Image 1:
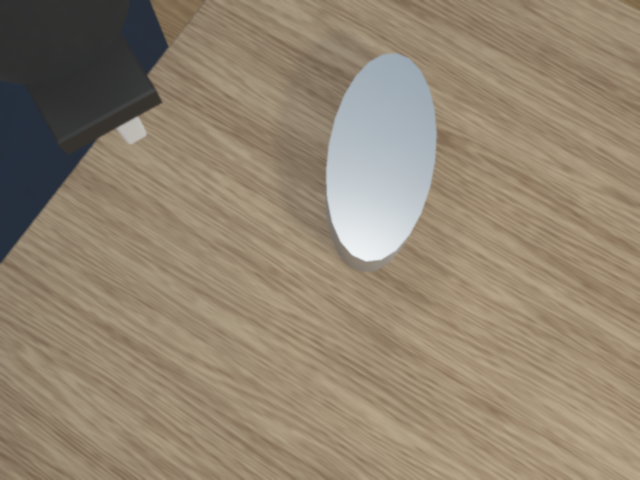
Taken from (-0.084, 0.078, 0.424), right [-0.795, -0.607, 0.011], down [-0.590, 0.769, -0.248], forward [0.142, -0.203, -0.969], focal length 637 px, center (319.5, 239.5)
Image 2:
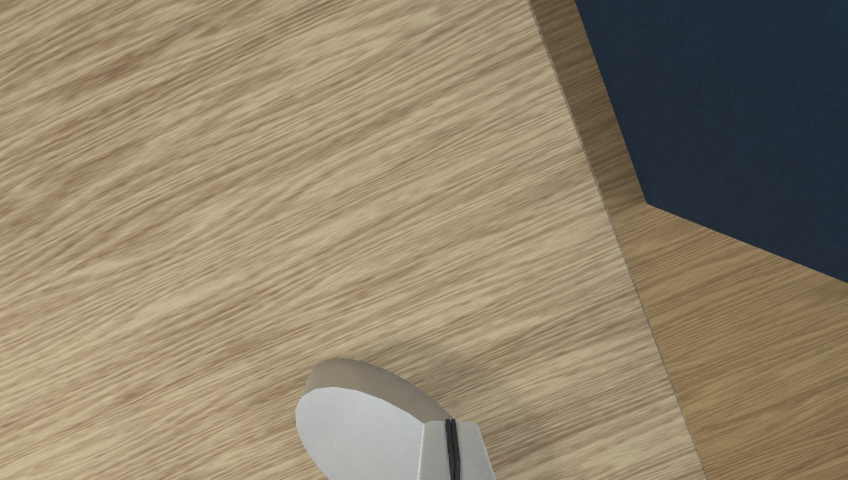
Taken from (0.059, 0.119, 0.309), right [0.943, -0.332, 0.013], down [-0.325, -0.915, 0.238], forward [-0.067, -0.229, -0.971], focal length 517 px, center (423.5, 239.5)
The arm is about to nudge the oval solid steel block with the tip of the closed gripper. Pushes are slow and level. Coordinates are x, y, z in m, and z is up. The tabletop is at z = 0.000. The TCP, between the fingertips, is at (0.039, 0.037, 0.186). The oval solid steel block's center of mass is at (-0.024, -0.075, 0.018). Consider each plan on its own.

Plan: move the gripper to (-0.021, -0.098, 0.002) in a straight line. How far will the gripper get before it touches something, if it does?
About 0.193 m

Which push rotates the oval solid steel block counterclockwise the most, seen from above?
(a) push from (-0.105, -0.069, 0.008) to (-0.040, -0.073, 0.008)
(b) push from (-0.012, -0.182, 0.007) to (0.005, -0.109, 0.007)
(b)

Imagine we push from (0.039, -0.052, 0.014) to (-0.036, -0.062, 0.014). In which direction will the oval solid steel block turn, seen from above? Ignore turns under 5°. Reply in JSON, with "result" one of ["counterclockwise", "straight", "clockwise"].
{"result": "counterclockwise"}

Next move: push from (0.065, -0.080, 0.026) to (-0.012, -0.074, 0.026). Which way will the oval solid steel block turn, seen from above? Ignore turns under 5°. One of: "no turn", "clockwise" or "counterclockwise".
no turn

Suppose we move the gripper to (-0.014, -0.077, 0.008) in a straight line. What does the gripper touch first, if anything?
The oval solid steel block

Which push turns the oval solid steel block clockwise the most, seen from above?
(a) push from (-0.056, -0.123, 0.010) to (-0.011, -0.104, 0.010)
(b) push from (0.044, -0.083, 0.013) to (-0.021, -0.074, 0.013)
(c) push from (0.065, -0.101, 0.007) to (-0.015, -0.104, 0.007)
(c)

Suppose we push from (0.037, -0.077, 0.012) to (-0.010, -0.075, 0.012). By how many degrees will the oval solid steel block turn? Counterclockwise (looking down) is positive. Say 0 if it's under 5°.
0

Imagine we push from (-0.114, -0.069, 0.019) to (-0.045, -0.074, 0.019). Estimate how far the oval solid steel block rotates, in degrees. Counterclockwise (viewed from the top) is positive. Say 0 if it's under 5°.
0

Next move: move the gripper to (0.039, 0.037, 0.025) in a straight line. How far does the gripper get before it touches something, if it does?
All the way
